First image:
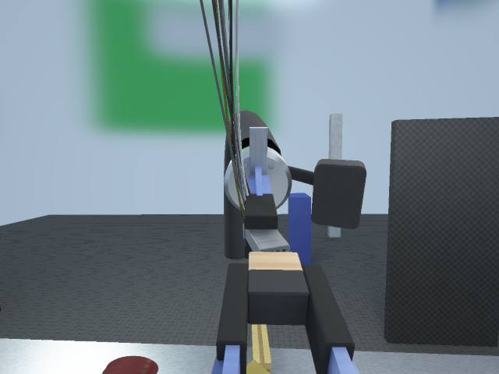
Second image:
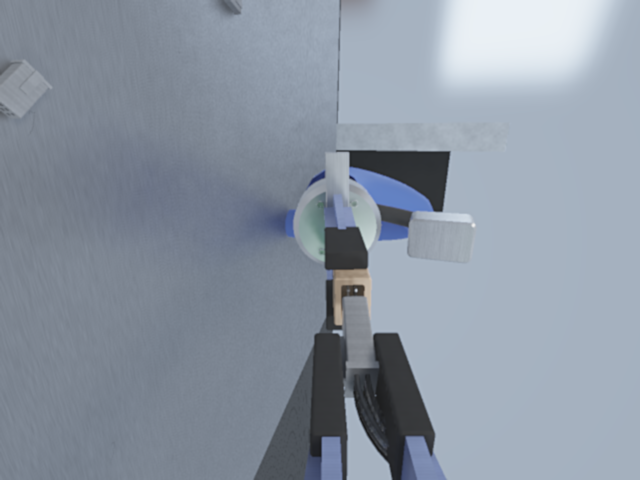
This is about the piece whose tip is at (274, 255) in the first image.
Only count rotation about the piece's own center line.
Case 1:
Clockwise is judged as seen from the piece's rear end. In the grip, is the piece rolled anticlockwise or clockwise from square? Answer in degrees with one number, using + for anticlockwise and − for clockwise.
0
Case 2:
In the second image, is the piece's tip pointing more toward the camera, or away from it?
Away
